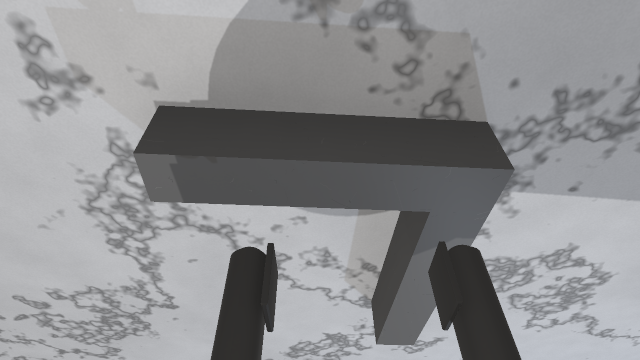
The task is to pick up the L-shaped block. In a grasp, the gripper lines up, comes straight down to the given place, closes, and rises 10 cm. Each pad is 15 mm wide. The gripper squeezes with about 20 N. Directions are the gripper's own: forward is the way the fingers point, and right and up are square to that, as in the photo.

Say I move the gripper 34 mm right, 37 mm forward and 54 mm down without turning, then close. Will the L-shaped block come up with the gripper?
Yes

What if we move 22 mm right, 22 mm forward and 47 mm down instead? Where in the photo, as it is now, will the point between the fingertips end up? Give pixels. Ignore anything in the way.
(396, 277)

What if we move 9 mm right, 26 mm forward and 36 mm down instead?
(365, 253)

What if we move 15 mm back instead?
(358, 306)
